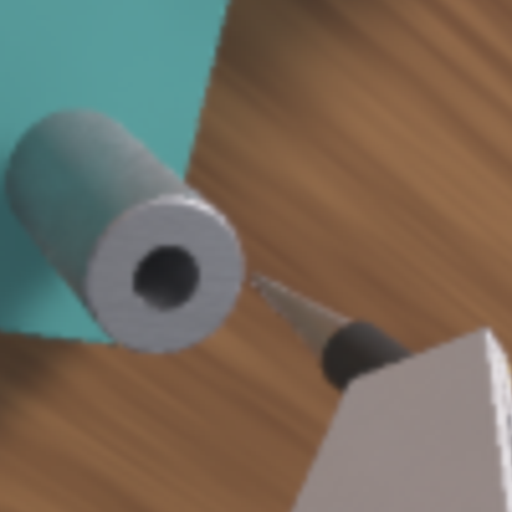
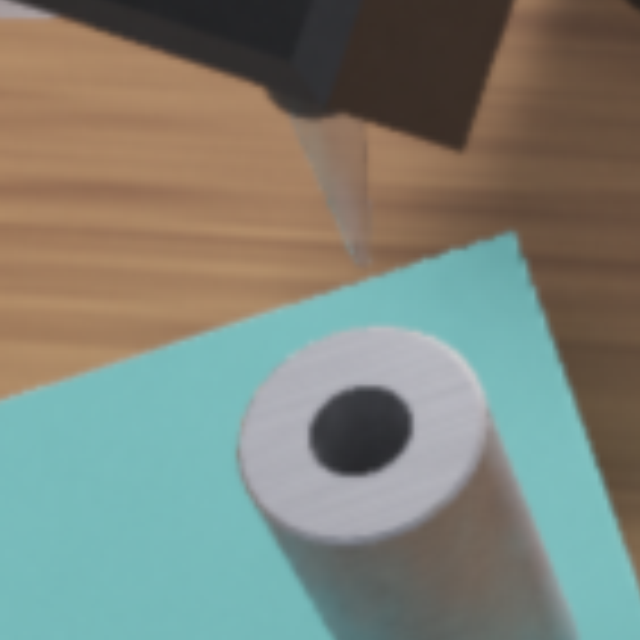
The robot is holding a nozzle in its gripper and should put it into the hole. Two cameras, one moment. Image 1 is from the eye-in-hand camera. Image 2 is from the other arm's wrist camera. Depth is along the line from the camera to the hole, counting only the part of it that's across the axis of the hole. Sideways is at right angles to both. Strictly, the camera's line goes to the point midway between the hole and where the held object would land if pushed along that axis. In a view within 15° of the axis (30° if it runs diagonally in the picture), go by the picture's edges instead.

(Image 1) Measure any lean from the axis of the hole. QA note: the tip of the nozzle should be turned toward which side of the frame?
Right
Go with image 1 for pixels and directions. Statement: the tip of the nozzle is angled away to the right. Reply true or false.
false
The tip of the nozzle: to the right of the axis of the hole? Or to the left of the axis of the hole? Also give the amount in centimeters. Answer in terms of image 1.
0.5 cm right
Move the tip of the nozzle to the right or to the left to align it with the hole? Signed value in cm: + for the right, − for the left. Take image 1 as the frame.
-0.5
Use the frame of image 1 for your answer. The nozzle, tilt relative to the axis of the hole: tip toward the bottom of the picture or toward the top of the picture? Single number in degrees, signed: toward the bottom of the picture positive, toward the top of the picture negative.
-2
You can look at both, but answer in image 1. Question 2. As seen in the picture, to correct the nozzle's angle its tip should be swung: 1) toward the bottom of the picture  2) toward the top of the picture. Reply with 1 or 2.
1
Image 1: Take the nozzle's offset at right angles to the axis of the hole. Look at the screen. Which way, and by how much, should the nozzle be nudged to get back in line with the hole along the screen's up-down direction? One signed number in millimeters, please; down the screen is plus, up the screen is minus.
+3 mm
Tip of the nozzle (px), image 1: (255, 278)
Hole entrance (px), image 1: (166, 278)
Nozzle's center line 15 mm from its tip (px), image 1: (327, 334)
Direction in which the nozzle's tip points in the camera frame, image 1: [-0.51, -0.27, 0.82]
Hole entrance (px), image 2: (360, 430)
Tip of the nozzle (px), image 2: (363, 262)
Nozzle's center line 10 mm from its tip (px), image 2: (342, 173)
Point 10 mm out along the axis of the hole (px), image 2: (324, 356)
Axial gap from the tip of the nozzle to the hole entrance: 1.2 cm
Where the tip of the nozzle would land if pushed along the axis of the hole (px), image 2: (404, 355)
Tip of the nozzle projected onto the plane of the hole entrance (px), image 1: (215, 240)
